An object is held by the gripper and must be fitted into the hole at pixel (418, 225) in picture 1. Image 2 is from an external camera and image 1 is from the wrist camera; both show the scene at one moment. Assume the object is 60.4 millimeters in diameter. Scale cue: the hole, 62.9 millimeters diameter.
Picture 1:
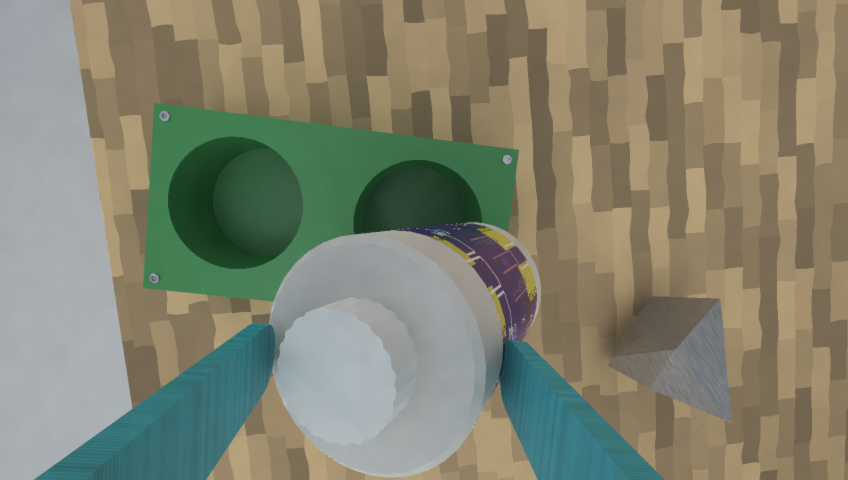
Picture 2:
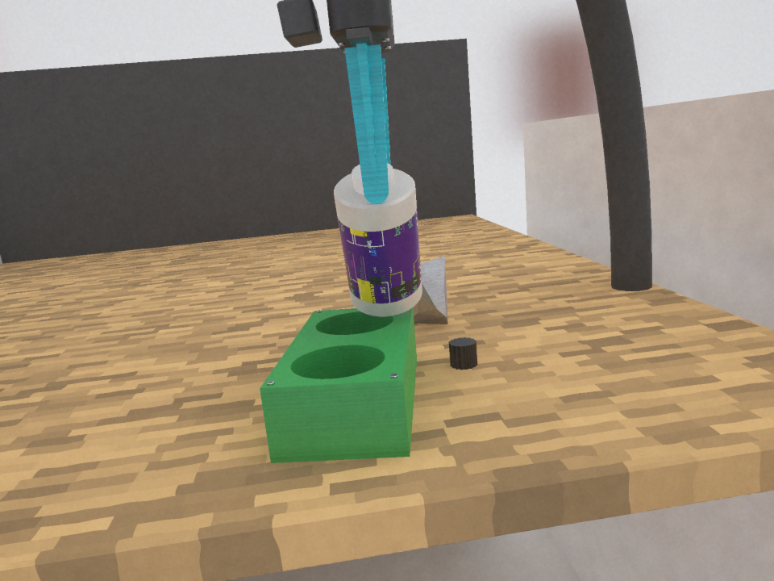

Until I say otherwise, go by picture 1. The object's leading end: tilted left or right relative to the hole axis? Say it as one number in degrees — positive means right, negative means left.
24.7
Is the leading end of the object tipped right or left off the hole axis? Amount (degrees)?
right, 24.7°
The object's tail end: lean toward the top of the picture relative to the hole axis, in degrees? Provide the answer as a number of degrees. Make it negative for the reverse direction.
1.4
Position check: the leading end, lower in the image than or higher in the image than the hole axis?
lower
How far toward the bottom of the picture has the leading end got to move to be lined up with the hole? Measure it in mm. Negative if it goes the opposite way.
-28.1
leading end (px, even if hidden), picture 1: [474, 287]
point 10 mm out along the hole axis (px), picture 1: [419, 226]
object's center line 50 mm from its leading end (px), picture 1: [437, 310]
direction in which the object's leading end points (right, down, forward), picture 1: [0.37, -0.07, 0.93]
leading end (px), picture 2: [386, 294]
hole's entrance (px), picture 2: [354, 322]
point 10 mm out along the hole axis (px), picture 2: [353, 310]
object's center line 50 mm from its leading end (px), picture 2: [380, 245]
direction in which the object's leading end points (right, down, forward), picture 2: [0.08, 0.78, 0.61]
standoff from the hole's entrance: 13.9 mm
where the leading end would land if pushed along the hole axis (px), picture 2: [387, 310]
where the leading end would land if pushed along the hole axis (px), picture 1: [469, 281]
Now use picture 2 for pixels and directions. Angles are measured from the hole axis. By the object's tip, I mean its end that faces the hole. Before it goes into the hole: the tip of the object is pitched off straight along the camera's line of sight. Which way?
Away from the lens
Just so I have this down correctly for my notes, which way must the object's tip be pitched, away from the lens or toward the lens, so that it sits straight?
Toward
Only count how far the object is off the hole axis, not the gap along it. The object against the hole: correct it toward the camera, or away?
toward the camera
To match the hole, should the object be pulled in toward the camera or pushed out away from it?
Pulled in
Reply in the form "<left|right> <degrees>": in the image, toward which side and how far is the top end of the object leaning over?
left 1.6
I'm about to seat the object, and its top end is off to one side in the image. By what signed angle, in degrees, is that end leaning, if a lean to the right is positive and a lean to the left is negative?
-1.6°
